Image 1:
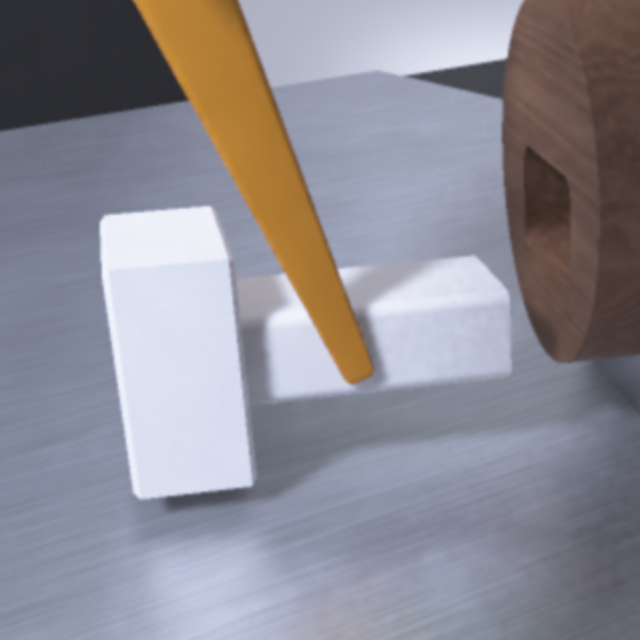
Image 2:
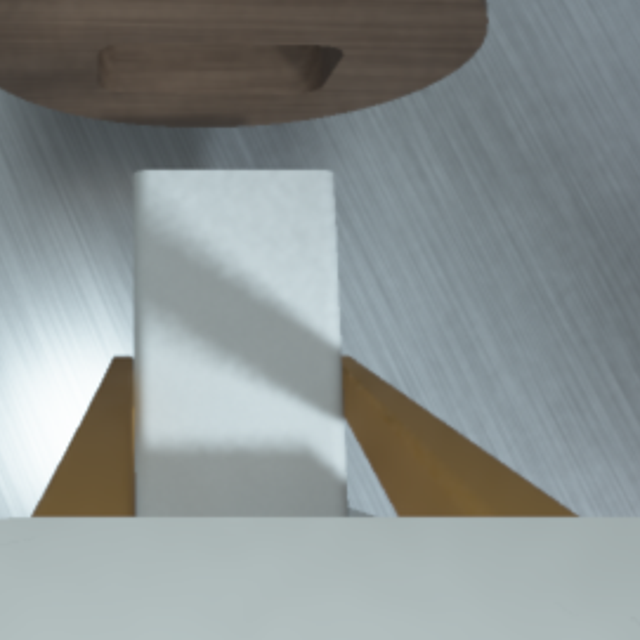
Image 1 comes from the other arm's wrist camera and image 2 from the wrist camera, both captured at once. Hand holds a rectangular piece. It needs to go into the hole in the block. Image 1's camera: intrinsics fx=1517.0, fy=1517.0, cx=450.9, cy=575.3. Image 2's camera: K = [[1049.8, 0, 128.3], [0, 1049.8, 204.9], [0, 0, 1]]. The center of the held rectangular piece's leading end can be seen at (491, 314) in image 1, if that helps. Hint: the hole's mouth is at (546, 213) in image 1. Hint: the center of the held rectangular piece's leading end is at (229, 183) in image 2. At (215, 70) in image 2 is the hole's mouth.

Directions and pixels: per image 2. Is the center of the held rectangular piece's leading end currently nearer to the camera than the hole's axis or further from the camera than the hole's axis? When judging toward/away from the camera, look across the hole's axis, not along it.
further
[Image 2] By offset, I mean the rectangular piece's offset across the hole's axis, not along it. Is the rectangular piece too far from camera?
Yes
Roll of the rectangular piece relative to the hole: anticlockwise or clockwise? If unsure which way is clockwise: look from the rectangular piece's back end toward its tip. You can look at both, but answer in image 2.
anticlockwise
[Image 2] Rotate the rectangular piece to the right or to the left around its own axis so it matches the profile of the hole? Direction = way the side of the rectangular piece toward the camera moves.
right
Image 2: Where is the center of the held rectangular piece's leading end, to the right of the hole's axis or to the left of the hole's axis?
right
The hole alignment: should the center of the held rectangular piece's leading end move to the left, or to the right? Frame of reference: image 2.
left
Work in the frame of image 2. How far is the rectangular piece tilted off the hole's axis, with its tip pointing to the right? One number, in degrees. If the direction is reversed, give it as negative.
0
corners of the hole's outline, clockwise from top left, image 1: (523, 141), (570, 181), (570, 290), (524, 241)
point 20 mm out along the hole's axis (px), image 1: (440, 223)
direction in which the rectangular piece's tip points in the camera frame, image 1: [0.98, -0.13, 0.17]
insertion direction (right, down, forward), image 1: [0.98, -0.13, 0.17]
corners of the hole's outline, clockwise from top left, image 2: (98, 42), (350, 45), (317, 94), (97, 91)
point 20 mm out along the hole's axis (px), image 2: (218, 214)
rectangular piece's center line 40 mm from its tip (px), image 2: (235, 459)
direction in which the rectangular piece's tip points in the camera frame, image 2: [0.00, -0.98, 0.21]
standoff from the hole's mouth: 11.7 mm
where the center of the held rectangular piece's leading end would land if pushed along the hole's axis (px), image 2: (228, 108)
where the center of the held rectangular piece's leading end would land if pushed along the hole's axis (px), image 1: (551, 308)
